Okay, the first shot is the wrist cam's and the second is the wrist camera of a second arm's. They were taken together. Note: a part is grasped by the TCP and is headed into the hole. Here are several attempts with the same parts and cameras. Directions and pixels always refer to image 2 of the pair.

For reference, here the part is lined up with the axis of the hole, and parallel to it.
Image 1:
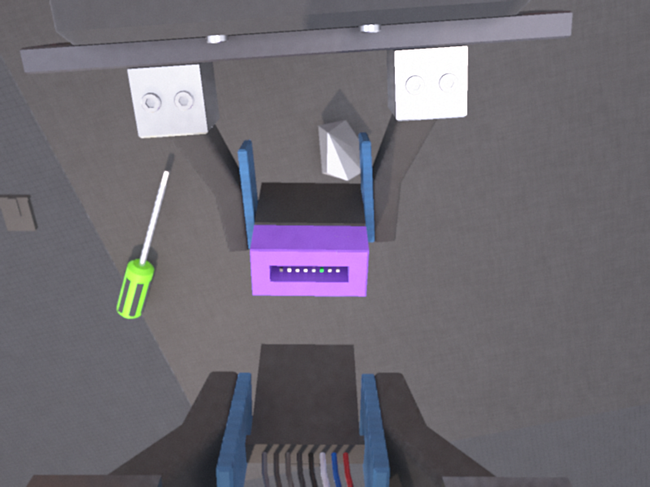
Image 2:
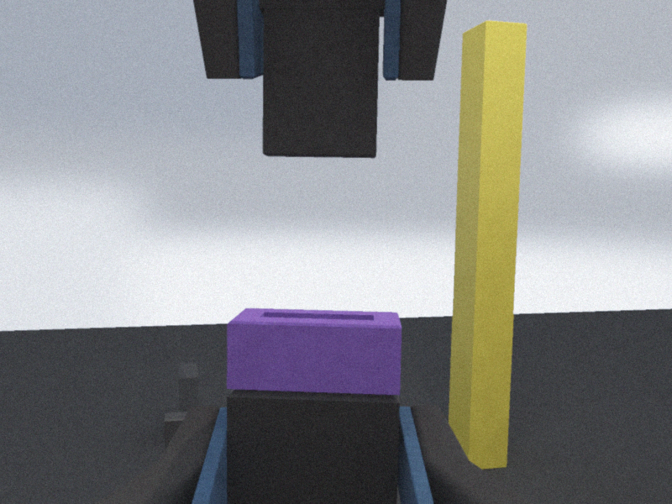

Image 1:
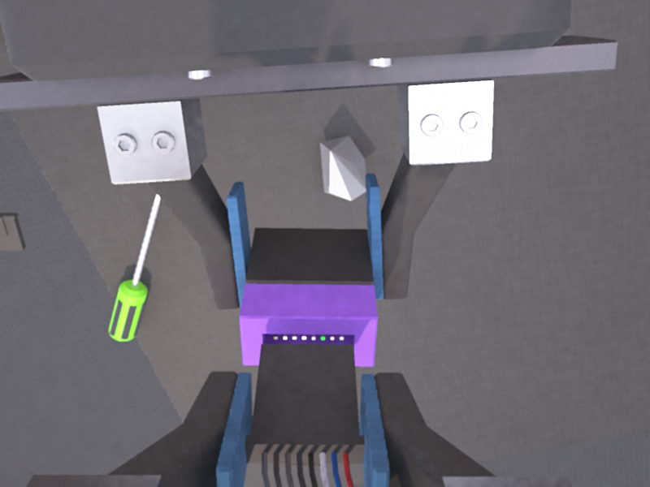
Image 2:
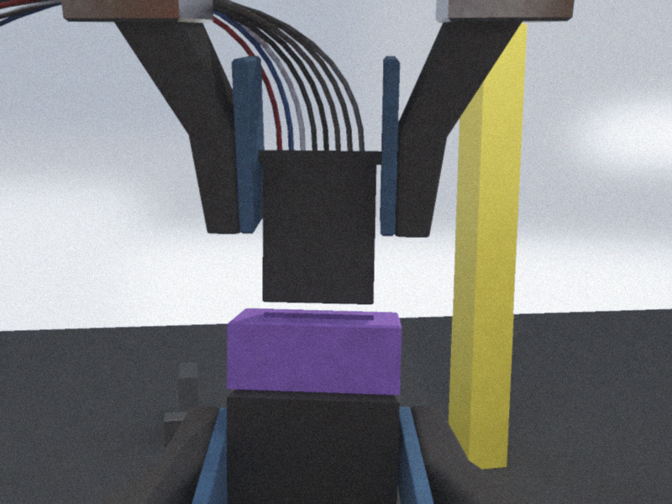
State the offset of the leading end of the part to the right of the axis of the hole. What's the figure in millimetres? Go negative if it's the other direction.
0

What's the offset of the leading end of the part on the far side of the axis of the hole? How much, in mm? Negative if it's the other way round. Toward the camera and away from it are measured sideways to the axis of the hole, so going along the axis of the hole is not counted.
0

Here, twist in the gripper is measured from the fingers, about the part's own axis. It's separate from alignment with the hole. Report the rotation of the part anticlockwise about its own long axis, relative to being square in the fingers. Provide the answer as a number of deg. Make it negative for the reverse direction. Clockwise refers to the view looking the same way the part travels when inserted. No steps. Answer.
0.0

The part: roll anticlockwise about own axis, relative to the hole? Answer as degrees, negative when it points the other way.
0.0

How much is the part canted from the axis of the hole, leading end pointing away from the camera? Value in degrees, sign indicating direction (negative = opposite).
0.0
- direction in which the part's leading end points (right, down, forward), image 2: [-0.01, 1.00, 0.08]

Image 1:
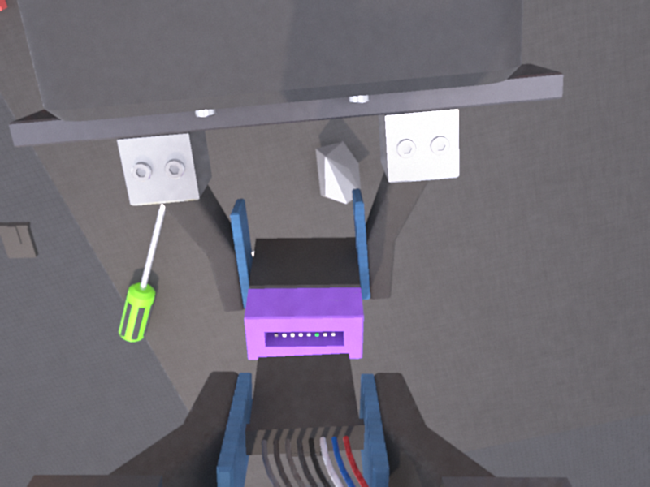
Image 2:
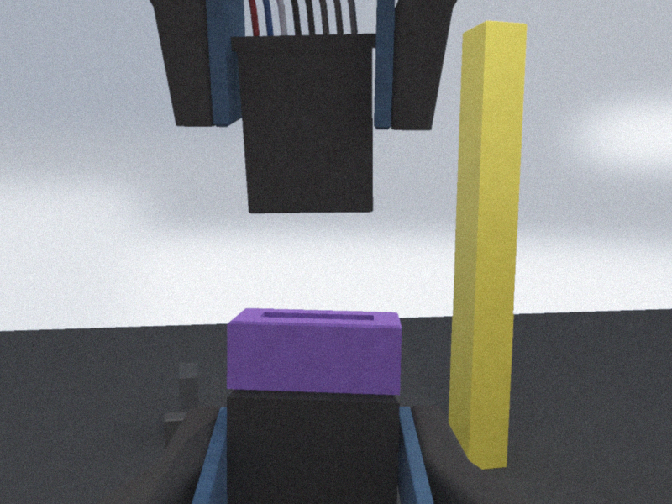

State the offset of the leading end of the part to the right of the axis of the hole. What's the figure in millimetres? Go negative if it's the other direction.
-1

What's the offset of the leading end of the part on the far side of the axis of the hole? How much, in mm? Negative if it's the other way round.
-10

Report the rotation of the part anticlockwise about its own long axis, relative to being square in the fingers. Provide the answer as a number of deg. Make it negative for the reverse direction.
2.5

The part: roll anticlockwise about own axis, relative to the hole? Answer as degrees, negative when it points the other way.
0.9

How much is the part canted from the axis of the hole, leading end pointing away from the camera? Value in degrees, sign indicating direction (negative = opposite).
14.1
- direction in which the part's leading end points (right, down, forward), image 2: [0.02, 0.95, 0.32]

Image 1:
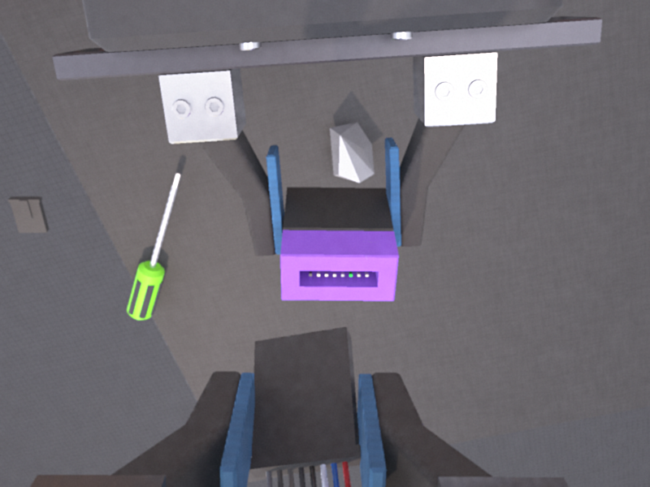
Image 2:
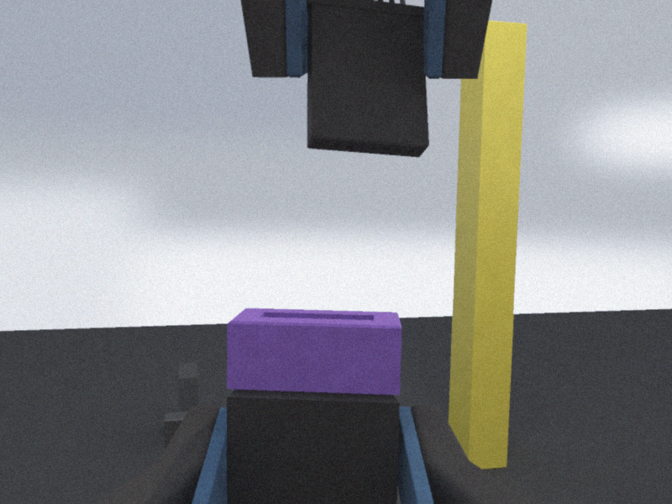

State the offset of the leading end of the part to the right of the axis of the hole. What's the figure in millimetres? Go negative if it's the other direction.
8

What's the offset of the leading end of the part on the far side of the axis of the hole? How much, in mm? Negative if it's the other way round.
-6

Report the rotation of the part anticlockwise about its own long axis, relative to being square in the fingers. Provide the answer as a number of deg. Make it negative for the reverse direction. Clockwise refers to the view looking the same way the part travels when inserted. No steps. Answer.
14.6

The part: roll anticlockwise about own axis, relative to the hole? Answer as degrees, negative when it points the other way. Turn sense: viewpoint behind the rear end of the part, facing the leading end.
15.0

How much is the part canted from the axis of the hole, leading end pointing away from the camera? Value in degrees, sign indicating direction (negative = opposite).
-19.9
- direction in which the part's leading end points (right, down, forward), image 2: [0.01, 0.96, -0.27]

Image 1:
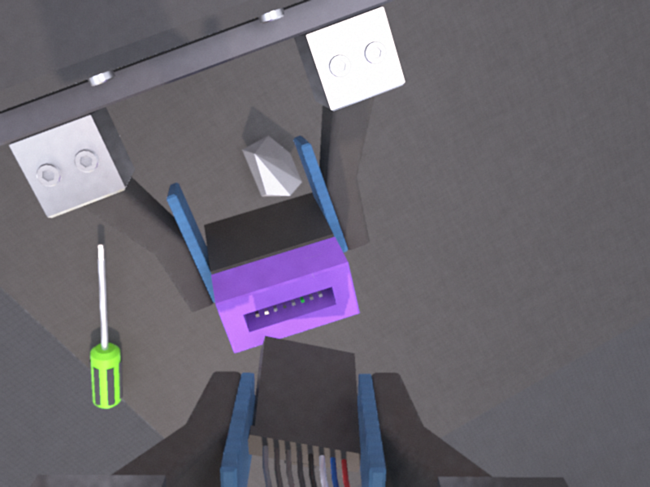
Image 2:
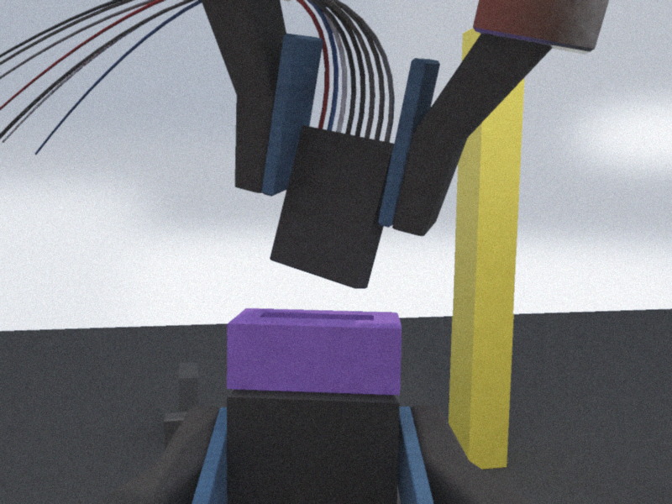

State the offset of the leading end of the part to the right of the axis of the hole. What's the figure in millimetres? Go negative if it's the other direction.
0

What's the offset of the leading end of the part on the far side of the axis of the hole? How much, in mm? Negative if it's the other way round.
7

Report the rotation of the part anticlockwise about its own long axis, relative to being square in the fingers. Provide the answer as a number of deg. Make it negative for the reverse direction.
-14.2

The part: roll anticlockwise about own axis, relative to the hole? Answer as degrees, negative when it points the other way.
-26.8

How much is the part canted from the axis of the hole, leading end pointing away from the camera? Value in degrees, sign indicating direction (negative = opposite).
1.0
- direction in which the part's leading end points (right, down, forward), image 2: [-0.25, 0.96, 0.09]

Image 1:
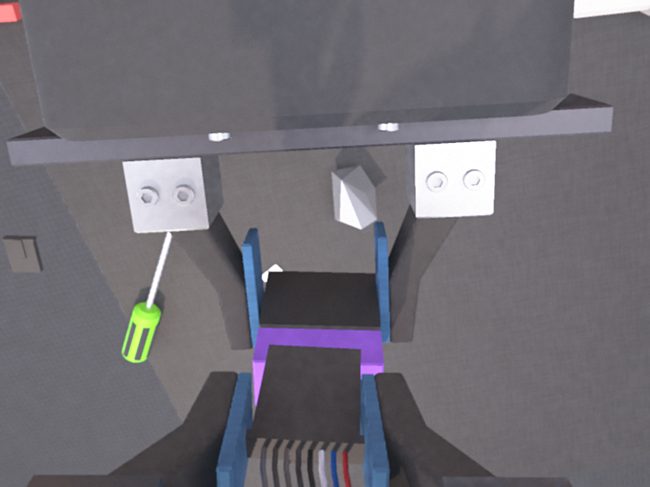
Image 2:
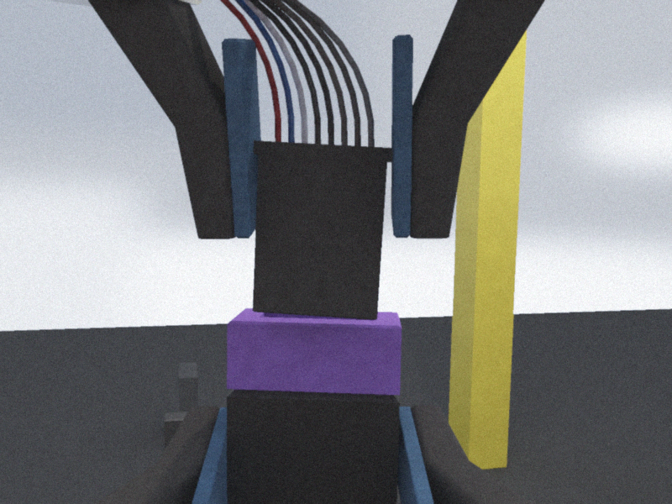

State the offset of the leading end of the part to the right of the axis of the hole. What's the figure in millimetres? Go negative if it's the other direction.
0

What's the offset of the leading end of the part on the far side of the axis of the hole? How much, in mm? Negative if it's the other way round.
-12

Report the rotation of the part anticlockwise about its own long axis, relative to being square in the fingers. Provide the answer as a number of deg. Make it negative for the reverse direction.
-0.1

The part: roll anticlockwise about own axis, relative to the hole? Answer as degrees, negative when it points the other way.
0.0

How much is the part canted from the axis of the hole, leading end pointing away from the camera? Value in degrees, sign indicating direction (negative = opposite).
2.2
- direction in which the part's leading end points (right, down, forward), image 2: [-0.06, 0.99, 0.12]
